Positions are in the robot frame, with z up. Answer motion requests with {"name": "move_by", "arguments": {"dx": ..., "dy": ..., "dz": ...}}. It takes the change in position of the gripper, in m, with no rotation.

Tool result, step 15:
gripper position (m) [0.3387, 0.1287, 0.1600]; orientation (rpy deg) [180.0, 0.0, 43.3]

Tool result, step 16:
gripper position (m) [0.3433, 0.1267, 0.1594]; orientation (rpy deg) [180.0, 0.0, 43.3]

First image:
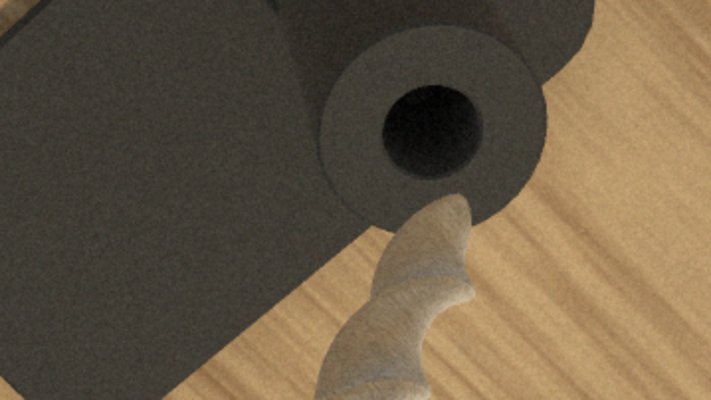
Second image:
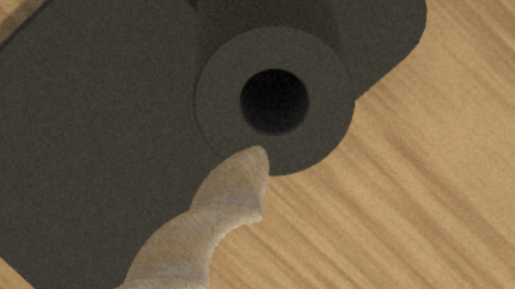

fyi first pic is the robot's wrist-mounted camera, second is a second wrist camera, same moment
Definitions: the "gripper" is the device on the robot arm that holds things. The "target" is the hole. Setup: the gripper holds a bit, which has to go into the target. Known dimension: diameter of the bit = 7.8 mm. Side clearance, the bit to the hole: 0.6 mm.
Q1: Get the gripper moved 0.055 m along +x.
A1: {"name": "move_by", "arguments": {"dx": 0.0550, "dy": 0.0000, "dz": 0.0000}}
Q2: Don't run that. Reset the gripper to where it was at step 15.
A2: {"name": "move_by", "arguments": {"dx": -0.0046, "dy": 0.0020, "dz": 0.0006}}
